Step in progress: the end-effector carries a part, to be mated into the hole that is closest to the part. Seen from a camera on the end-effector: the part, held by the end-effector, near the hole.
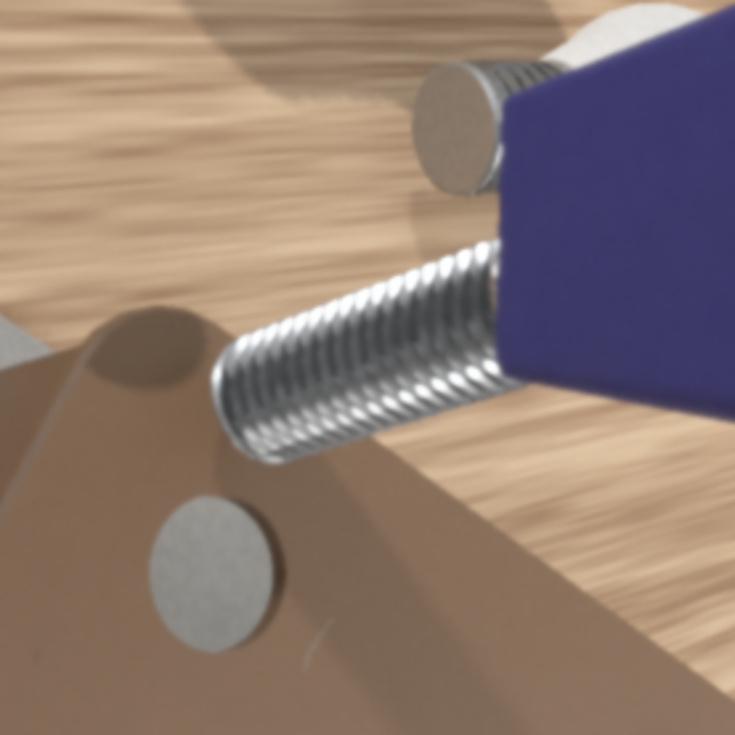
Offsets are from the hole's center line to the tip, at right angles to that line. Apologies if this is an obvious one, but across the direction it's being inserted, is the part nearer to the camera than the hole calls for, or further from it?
further
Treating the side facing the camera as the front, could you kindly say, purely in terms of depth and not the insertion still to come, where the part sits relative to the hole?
Behind it
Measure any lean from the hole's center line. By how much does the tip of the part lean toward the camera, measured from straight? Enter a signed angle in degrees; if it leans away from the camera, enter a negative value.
7°
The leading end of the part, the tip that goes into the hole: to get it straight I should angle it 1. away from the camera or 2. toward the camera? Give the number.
1
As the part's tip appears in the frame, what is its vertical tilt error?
Tip tilted down
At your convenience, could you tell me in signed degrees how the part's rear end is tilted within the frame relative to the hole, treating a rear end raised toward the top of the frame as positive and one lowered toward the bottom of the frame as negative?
+5°
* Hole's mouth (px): (220, 572)
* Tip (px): (261, 399)
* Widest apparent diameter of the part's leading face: 130 px
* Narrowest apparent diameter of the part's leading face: 98 px
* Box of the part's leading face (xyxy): [208, 336, 311, 462]
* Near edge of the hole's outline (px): (150, 586)
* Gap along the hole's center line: 3.6 mm
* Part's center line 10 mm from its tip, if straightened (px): (362, 376)
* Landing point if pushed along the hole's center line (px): (228, 406)
